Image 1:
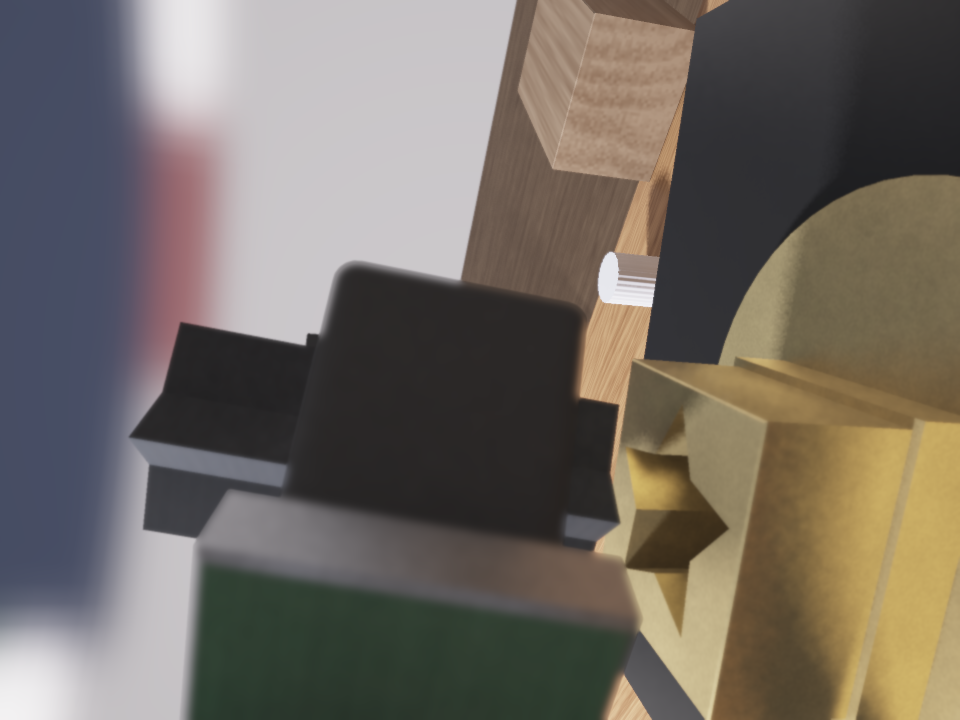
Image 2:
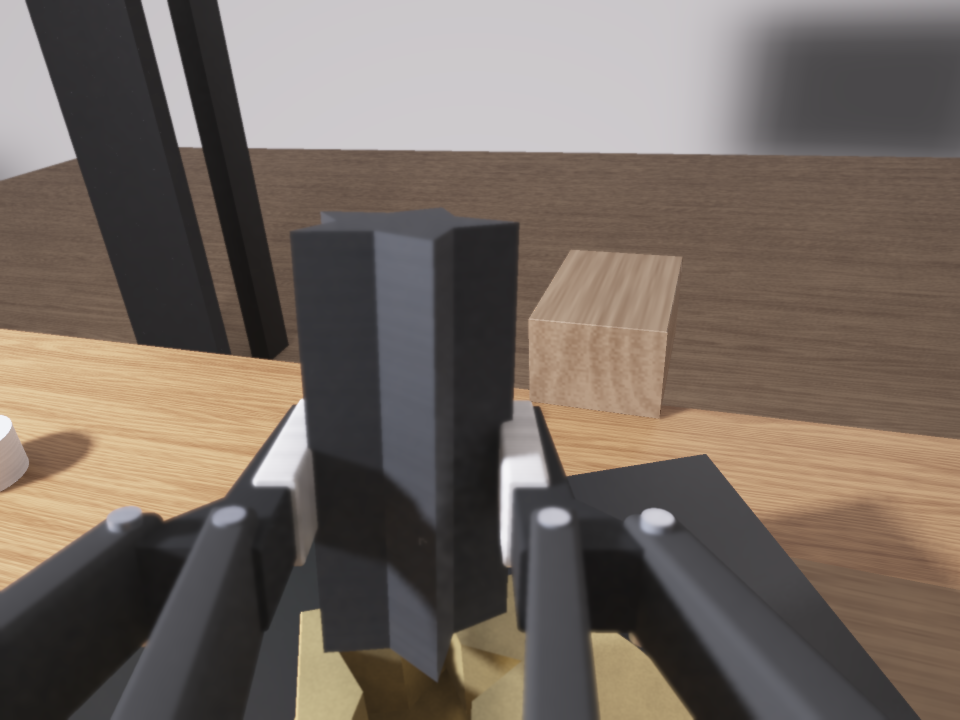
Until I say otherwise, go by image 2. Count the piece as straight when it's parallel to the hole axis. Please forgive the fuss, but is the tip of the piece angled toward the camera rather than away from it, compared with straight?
Yes
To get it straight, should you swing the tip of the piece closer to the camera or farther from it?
farther
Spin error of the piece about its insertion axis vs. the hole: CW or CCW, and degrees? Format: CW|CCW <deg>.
CW 10
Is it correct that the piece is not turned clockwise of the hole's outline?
No
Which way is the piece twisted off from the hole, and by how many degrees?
Clockwise, 10°
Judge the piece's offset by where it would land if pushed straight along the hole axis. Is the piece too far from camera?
Yes
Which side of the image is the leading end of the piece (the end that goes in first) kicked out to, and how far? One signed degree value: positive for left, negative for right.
5°
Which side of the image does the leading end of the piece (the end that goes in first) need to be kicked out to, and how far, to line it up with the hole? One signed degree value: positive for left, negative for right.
-5°
